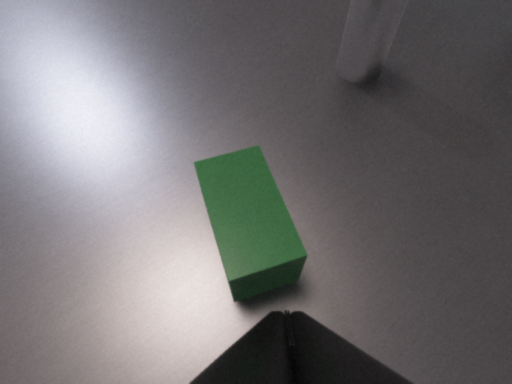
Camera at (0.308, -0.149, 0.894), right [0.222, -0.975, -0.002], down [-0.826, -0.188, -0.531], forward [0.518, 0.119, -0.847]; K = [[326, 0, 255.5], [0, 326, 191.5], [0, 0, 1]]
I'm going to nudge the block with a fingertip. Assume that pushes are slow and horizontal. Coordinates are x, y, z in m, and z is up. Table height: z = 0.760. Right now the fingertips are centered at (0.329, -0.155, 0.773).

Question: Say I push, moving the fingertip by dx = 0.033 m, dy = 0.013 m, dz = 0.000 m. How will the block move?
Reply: It slides, and turns counterclockwise by about 10° (seen from above).
